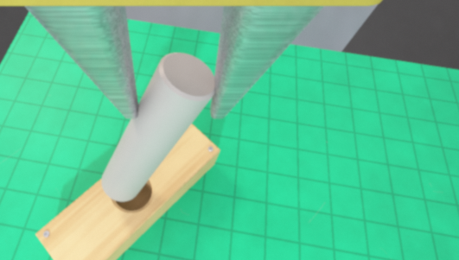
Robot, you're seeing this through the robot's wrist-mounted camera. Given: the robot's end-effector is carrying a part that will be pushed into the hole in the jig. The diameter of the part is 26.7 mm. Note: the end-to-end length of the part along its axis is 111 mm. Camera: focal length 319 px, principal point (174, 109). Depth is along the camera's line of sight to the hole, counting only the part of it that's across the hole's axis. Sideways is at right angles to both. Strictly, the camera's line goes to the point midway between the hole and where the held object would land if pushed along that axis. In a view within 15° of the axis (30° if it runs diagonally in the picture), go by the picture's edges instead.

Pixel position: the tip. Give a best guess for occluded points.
(120, 183)
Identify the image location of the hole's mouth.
(132, 190)
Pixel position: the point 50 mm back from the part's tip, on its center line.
(144, 146)
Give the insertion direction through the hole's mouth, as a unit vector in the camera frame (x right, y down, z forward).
[-0.04, 0.48, 0.88]
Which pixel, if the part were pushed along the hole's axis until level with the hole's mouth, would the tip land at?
(122, 188)
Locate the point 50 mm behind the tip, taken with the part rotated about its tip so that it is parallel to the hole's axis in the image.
(110, 156)
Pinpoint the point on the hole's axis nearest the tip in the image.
(130, 185)
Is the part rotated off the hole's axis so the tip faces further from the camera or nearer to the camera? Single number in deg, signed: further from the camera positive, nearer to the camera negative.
-1
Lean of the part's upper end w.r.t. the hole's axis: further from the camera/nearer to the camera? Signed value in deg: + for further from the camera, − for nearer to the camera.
+1
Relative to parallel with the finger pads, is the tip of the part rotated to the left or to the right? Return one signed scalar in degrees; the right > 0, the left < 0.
-22
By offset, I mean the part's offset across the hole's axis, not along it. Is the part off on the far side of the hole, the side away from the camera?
Yes
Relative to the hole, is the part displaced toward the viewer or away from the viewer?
Away from the viewer
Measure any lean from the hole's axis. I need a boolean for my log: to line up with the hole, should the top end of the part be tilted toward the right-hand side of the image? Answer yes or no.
no
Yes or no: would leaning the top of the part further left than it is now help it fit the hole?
yes
